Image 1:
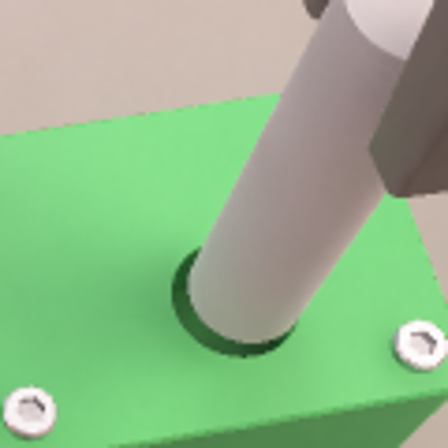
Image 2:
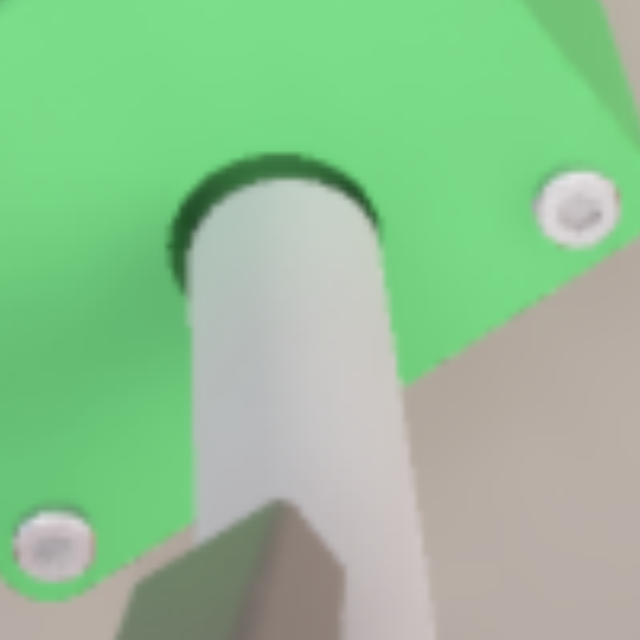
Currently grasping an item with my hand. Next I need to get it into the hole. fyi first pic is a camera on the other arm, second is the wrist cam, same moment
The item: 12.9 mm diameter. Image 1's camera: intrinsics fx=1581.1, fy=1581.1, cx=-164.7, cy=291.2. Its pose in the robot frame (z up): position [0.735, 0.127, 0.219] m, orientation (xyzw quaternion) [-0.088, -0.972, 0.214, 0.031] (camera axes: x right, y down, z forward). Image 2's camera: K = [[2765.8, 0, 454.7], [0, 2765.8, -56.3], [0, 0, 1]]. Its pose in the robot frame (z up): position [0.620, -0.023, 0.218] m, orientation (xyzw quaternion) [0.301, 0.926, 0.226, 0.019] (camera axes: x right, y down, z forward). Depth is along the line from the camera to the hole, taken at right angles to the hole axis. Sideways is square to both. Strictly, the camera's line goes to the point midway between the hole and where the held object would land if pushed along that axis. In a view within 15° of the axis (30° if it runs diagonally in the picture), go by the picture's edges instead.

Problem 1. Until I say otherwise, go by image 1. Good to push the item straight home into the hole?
Yes. It's lined up and straight, so push it straight in.
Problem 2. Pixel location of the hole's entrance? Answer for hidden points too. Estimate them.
[235, 298]
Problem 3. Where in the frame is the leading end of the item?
[245, 290]
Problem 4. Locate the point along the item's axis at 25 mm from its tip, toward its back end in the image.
[311, 182]
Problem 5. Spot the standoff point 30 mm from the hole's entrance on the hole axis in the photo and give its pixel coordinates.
[313, 167]
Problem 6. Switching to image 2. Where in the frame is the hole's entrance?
[275, 246]
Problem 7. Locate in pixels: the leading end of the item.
[284, 262]
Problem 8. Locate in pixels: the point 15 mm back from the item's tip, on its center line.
[295, 390]
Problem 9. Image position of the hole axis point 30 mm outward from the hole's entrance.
[297, 518]
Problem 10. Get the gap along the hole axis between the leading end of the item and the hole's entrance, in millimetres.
2.3
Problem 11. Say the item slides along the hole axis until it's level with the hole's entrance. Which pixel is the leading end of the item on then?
[283, 244]
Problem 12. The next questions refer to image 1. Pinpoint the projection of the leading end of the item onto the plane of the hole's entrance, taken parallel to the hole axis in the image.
[240, 298]
